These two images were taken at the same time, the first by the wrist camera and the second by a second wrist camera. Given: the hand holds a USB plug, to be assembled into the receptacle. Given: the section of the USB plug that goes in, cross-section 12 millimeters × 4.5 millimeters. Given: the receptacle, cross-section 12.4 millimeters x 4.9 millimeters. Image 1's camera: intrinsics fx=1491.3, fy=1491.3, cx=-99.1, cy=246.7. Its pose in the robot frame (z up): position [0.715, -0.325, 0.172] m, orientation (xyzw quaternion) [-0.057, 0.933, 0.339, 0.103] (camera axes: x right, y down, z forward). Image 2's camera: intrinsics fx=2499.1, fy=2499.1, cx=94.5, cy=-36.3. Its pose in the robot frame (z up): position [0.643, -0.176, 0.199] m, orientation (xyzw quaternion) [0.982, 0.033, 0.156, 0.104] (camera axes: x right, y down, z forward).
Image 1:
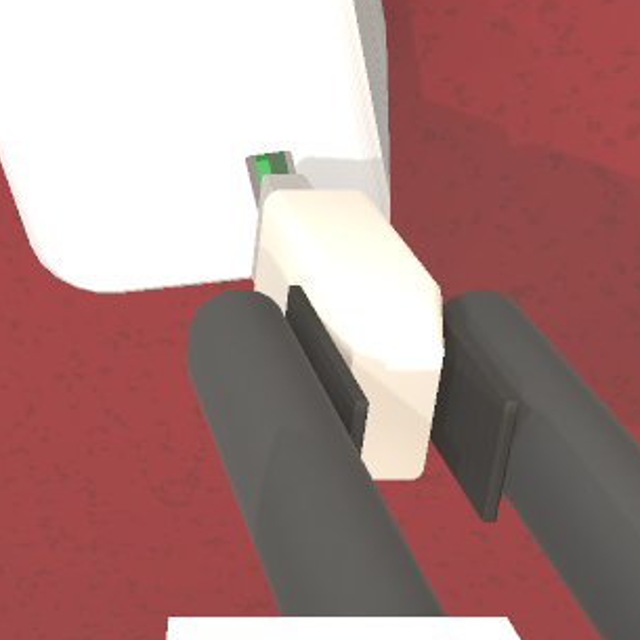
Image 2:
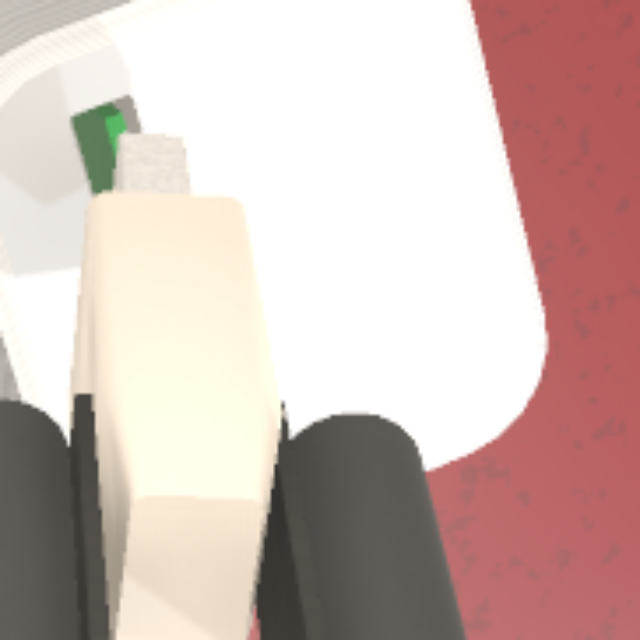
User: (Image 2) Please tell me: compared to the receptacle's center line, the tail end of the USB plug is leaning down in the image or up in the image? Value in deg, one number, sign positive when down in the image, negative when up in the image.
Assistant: 15
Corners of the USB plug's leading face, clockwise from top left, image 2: (118, 130), (184, 133), (167, 278), (103, 275)
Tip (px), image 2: (143, 205)
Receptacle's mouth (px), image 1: (278, 199)
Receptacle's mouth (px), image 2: (122, 184)
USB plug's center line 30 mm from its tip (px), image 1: (358, 361)
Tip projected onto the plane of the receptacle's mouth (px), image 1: (279, 199)
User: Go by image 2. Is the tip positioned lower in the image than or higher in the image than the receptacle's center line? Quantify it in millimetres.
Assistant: 0 mm
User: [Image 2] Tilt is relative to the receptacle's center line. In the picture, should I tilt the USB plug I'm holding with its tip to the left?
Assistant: Yes
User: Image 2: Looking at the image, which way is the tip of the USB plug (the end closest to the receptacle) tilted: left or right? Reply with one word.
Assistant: right
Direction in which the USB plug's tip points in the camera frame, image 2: [-0.05, -0.47, 0.88]
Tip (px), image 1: (277, 226)
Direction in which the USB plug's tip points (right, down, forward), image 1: [-0.01, -0.41, 0.91]
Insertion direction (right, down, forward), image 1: [0.23, -0.62, 0.75]
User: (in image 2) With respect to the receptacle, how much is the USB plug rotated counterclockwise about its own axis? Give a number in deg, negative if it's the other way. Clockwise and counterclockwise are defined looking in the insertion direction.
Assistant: -18
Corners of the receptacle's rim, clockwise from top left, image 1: (244, 156), (291, 149), (311, 241), (266, 246)
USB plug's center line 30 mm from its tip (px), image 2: (175, 487)
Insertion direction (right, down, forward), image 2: [-0.30, -0.21, 0.93]
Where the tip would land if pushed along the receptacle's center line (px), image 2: (121, 184)
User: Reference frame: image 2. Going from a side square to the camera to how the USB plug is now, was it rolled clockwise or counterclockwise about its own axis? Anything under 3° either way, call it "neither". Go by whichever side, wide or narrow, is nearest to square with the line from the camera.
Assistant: Clockwise
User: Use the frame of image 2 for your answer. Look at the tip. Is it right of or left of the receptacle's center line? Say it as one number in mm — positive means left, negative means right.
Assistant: 0
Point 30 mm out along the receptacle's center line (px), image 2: (277, 332)
